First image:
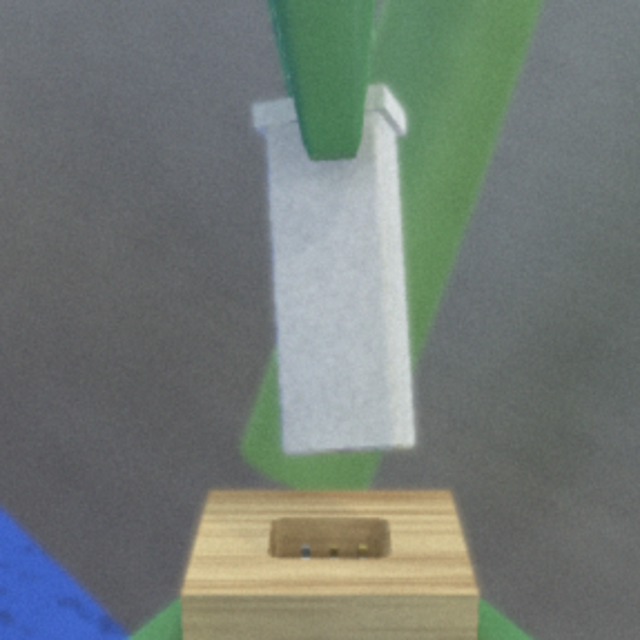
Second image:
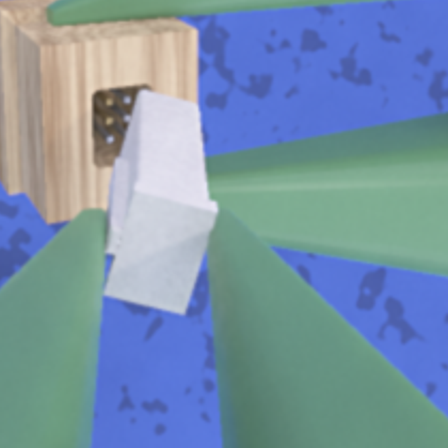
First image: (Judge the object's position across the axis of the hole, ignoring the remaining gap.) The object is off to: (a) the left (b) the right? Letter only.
b

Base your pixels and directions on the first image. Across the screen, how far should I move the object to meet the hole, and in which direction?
2 mm to the left

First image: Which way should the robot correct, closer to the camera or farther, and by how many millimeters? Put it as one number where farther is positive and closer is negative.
+2 mm

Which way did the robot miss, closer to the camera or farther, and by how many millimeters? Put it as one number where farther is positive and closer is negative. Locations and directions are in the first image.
-2 mm

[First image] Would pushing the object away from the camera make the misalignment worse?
No

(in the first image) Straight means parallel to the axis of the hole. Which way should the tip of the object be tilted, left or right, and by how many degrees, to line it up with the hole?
Left, 4 degrees

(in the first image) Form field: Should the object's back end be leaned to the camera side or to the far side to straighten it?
The back end should be leaned 21° to the camera side.

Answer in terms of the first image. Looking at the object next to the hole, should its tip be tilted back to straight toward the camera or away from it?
Its tip should be tilted back away from the camera.
